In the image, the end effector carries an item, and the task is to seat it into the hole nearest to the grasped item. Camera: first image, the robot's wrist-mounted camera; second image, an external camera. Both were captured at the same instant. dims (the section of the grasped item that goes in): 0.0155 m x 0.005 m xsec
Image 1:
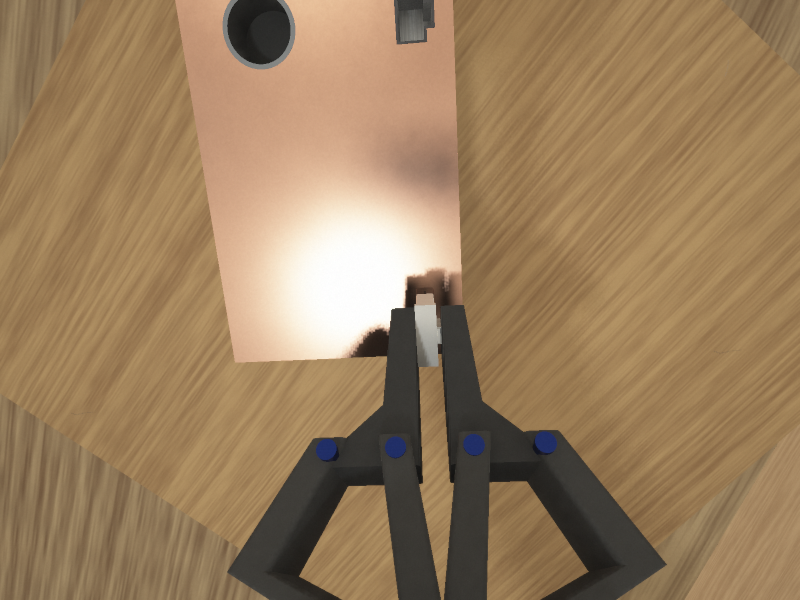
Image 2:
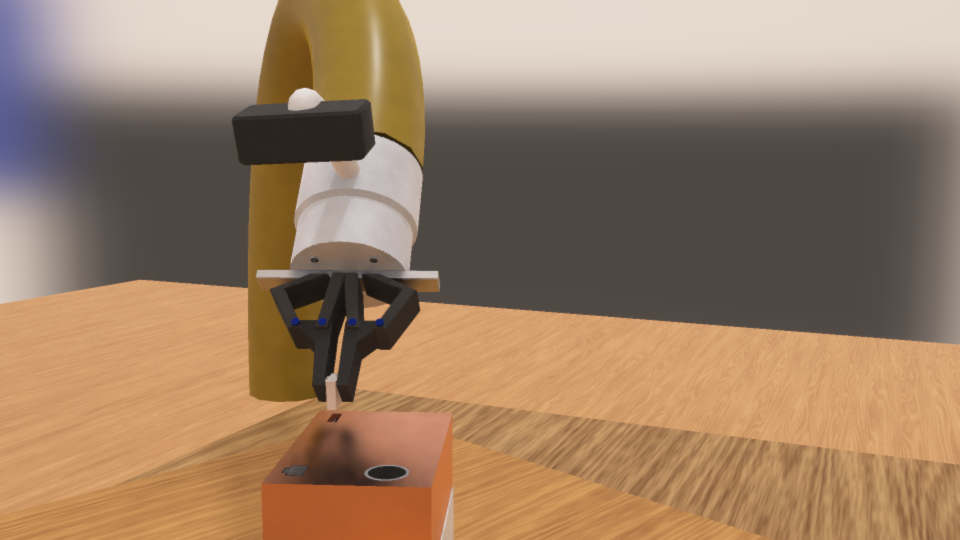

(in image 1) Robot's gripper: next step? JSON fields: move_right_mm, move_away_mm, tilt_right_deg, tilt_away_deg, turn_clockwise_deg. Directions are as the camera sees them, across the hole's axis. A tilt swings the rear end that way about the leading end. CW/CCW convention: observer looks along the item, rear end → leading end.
{"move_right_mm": 0.0, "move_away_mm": 0.0, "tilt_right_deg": 0, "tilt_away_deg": 1, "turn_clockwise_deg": 0}

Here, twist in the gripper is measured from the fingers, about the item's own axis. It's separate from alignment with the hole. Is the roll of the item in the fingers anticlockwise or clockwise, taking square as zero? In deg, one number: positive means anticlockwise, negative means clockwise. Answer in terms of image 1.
0

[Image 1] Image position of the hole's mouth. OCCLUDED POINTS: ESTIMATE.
(425, 312)

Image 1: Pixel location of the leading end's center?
(426, 319)

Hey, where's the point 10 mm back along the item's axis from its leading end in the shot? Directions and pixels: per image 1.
(426, 329)

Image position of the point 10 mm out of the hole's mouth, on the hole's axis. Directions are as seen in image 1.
(426, 322)

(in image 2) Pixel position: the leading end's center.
(334, 406)

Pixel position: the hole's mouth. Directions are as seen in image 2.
(334, 417)

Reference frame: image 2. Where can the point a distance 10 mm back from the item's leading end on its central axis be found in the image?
(334, 388)

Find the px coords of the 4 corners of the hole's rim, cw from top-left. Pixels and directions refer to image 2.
(332, 413), (342, 413), (336, 422), (326, 422)

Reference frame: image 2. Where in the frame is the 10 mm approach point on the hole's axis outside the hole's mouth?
(334, 399)

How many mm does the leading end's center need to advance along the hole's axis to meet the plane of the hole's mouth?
6.5 mm

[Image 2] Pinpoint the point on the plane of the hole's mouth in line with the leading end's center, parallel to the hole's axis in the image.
(334, 417)

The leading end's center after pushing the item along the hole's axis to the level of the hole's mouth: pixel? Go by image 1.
(425, 312)
